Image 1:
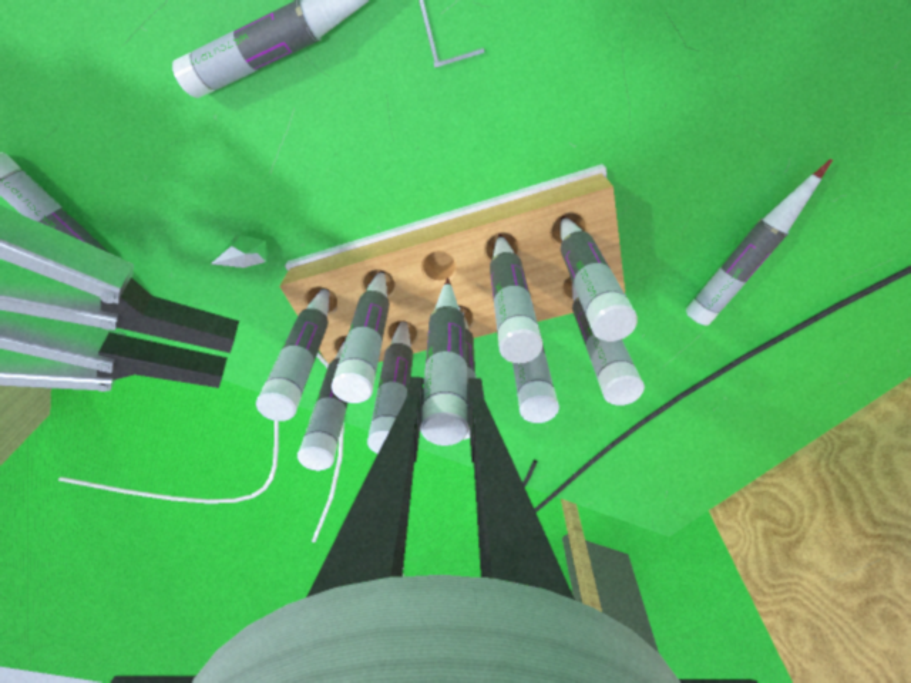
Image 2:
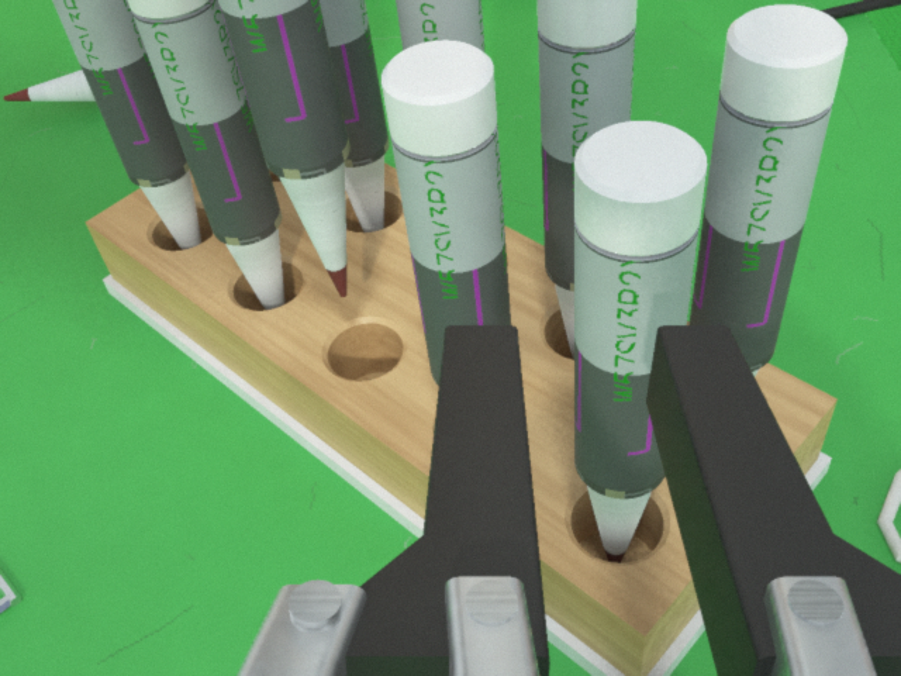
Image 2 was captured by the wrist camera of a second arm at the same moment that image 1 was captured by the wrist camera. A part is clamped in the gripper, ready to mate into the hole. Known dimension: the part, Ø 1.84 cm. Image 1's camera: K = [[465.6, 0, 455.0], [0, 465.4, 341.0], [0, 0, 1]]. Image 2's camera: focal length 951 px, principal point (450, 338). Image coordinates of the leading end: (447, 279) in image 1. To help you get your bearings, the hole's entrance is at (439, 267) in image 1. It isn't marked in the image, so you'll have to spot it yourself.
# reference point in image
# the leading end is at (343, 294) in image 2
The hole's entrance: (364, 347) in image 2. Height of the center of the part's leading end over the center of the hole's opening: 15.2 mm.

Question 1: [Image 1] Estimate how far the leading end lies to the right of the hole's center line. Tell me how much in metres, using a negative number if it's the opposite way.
0.005
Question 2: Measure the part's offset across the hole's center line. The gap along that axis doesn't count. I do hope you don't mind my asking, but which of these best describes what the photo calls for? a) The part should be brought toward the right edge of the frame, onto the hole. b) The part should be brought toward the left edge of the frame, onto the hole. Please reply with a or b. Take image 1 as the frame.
b
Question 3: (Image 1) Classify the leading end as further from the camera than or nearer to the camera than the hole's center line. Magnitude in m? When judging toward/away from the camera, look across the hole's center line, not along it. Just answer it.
Nearer, 0.001 m
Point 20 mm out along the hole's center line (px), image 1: (438, 283)
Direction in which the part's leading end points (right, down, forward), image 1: [0.00, -0.60, 0.80]
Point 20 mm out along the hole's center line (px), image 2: (351, 293)
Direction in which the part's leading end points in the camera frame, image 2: [0.09, 0.67, 0.73]
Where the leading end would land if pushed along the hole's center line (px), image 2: (353, 335)
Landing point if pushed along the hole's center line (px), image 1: (448, 266)
